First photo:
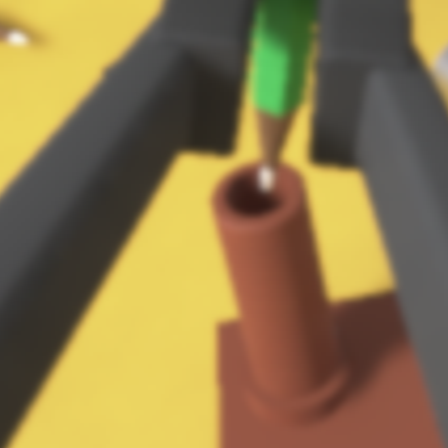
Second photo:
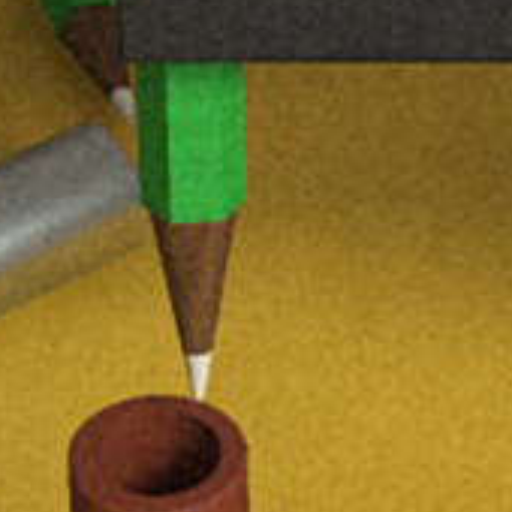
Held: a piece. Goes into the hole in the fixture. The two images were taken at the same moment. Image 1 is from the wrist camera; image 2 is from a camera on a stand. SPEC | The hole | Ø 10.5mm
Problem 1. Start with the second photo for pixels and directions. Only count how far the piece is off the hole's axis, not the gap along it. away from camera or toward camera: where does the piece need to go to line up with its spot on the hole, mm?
toward camera, 2 mm

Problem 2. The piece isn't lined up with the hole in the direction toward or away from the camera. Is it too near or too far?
Too far

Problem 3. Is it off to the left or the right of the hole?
right

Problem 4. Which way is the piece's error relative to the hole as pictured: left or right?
Right

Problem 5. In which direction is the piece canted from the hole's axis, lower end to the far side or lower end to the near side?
Near side

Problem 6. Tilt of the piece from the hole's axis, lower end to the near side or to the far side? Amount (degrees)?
Near side, 14 degrees
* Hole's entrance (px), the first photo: (258, 191)
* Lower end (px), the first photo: (267, 187)
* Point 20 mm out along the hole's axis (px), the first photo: (235, 90)
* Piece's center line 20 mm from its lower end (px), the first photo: (279, 81)
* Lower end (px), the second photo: (198, 396)
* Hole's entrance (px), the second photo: (157, 452)
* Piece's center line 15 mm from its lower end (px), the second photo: (193, 230)
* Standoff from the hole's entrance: 0.004 m
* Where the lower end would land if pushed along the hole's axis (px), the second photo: (199, 433)
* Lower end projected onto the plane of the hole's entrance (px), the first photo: (271, 206)

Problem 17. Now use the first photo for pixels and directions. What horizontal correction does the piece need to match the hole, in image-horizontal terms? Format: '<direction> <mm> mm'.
left 1 mm

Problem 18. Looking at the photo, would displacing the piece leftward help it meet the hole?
Yes
